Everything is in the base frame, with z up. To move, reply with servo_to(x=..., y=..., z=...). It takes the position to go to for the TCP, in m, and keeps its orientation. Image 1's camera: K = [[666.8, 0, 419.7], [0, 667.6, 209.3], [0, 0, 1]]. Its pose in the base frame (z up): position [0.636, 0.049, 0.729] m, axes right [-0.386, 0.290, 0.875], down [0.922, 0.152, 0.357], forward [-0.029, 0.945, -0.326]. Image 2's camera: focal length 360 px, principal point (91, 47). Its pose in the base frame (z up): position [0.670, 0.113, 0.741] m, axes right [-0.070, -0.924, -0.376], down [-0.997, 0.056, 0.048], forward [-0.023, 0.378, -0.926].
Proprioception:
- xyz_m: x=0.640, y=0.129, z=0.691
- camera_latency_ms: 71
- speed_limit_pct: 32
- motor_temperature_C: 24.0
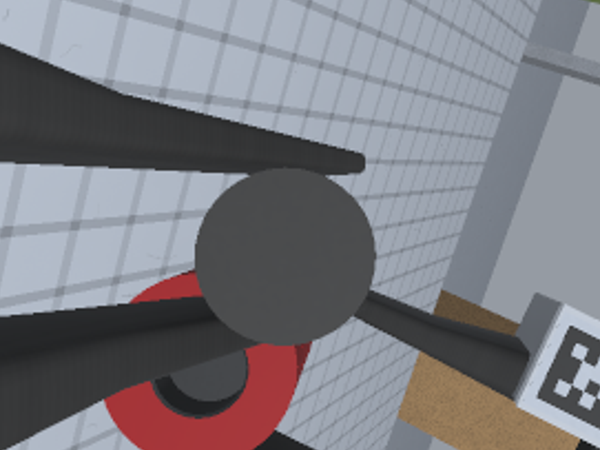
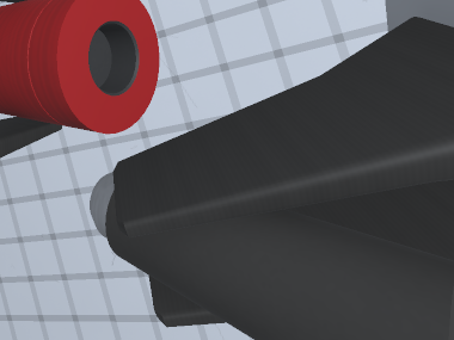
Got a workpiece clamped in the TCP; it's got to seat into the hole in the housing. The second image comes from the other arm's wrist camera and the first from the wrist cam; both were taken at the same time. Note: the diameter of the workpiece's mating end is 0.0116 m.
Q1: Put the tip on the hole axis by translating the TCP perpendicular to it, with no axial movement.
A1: servo_to(x=0.665, y=0.127, z=0.687)
